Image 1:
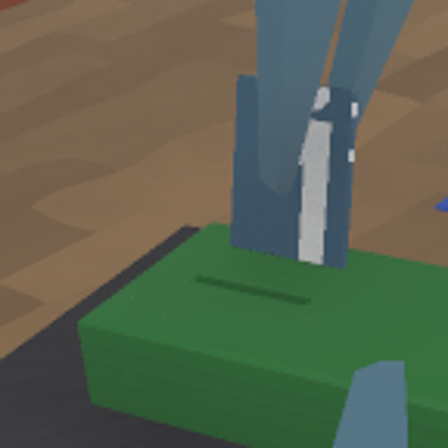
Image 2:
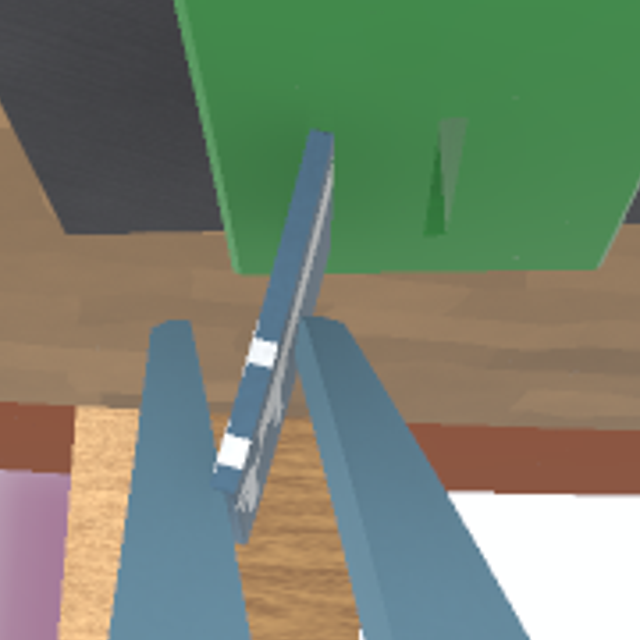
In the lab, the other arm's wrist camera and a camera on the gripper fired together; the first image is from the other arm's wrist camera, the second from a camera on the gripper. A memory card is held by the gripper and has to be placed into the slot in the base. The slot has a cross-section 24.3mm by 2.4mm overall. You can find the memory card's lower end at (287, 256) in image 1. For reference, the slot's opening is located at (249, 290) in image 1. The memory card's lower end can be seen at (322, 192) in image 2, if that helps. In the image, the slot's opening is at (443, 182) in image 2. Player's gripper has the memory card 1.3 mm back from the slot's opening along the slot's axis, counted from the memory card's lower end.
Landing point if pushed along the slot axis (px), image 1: (287, 262)
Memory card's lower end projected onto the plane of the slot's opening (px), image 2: (321, 180)
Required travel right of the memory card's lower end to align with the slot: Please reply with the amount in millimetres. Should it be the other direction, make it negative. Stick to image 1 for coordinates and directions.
-7.4
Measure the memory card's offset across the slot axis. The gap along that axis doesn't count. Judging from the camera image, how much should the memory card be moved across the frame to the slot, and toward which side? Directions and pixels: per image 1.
7.4 mm toward the left
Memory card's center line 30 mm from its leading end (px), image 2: (236, 498)
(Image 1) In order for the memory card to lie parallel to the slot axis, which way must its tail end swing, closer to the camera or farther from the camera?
Closer
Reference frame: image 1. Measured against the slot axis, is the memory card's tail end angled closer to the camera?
No
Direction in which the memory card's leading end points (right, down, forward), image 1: [-0.07, 0.96, 0.29]
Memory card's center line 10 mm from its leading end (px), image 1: (290, 203)
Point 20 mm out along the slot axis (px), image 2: (455, 385)
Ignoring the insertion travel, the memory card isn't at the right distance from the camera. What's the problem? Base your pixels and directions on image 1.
It's too far from the camera.
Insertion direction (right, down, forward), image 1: [0.05, 0.87, 0.49]
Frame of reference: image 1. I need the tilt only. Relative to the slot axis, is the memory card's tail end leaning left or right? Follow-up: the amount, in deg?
Right, 8°
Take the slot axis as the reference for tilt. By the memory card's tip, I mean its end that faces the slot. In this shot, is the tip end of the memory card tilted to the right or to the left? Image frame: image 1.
It's tilted to the left.
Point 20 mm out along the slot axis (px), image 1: (239, 187)
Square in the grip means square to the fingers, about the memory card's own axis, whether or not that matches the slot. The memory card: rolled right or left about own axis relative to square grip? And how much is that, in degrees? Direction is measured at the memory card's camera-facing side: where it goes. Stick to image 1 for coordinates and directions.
Right, 15°
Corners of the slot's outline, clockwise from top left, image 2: (440, 118), (467, 117), (446, 235), (423, 235)
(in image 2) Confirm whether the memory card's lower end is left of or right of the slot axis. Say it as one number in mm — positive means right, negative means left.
-11.7
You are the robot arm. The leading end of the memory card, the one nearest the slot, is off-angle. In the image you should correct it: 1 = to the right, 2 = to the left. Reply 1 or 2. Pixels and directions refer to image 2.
2
